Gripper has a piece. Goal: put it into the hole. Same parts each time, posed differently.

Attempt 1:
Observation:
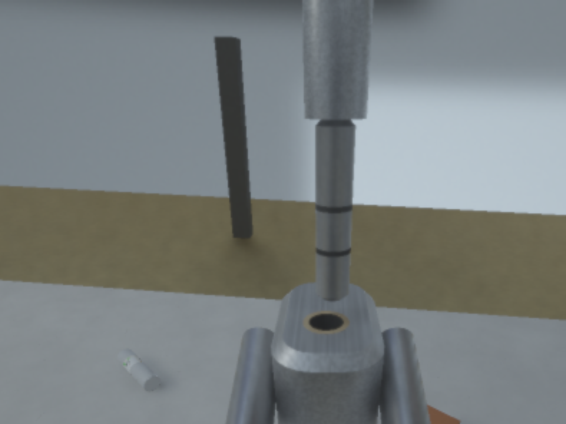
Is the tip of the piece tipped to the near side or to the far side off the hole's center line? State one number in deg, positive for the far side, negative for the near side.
-1
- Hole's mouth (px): [326, 322]

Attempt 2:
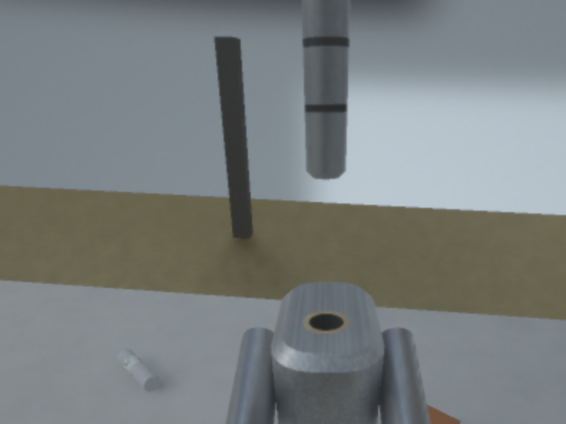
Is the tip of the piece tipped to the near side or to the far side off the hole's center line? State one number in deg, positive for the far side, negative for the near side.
0
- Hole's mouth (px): [326, 322]

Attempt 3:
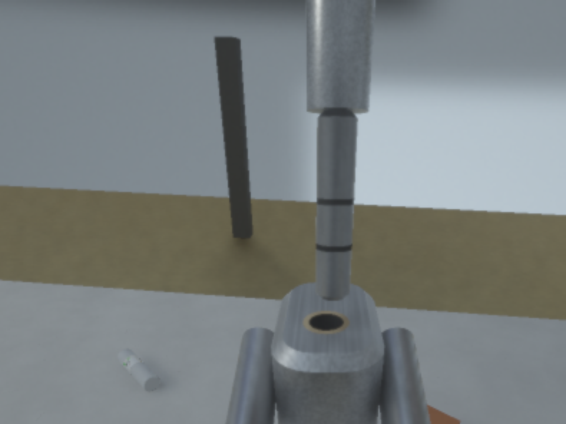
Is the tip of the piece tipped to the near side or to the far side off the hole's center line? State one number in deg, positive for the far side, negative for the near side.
-7
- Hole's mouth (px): [326, 322]

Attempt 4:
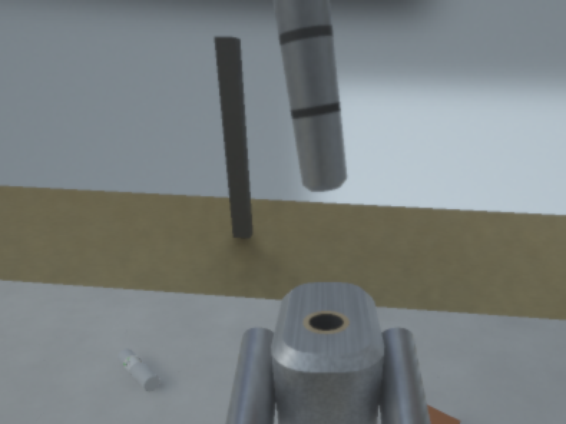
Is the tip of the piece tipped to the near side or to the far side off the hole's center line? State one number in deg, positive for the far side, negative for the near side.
0
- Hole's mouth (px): [326, 322]

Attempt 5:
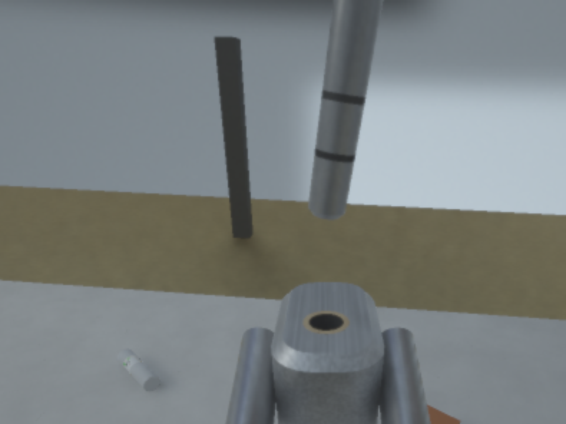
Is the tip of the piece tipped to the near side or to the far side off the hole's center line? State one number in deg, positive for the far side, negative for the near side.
2
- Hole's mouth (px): [326, 322]

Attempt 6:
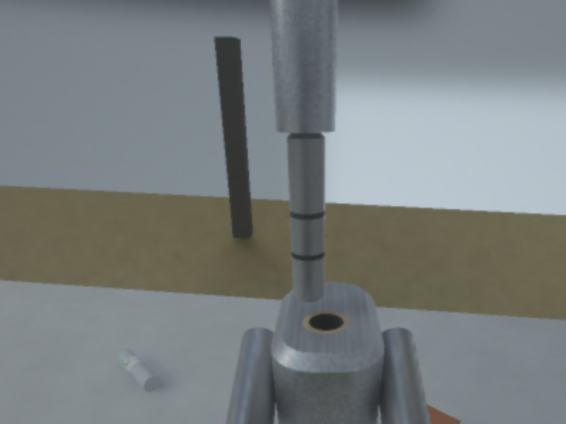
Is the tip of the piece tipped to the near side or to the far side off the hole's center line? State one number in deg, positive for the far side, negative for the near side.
0
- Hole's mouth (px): [326, 322]

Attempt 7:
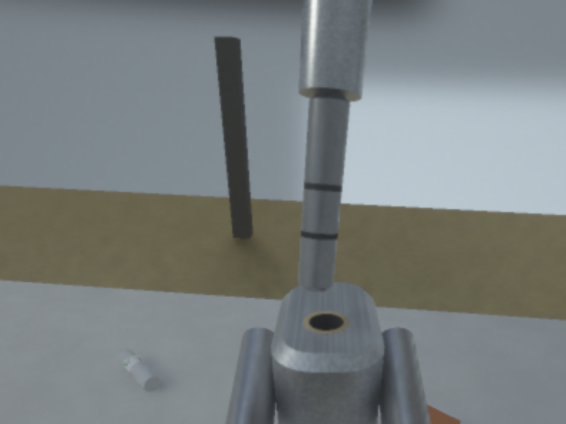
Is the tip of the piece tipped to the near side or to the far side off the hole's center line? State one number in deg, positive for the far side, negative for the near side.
-11
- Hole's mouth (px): [326, 322]

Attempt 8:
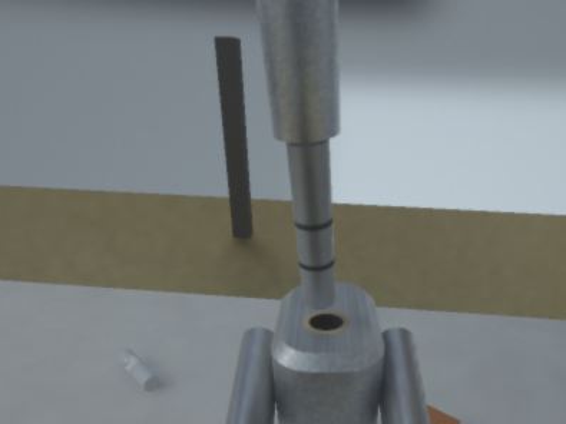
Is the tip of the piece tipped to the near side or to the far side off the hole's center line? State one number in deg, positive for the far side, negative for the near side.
10
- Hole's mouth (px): [326, 322]
